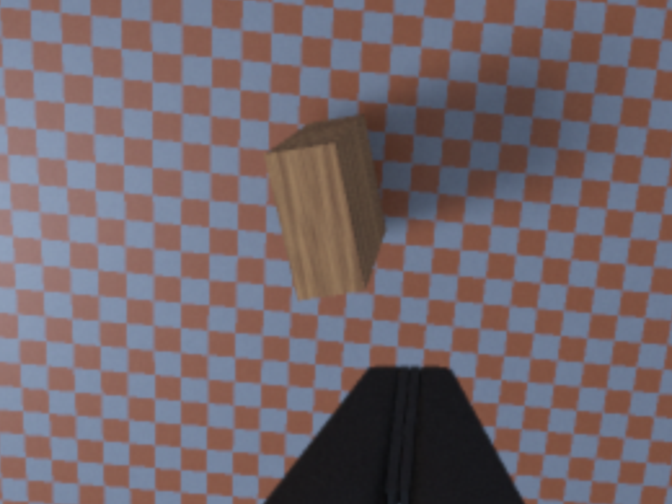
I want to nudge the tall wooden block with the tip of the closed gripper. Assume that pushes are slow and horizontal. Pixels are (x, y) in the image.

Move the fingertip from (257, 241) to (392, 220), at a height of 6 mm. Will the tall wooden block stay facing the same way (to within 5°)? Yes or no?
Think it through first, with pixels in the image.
In the image, it goes mostly right.
The center of mass is at (334, 197). Projected to the push's height, it's at (346, 180).
The push's line passes below the center of mass.
Pushing right, below the center of mass, turns it counterclockwise.
Answer: No
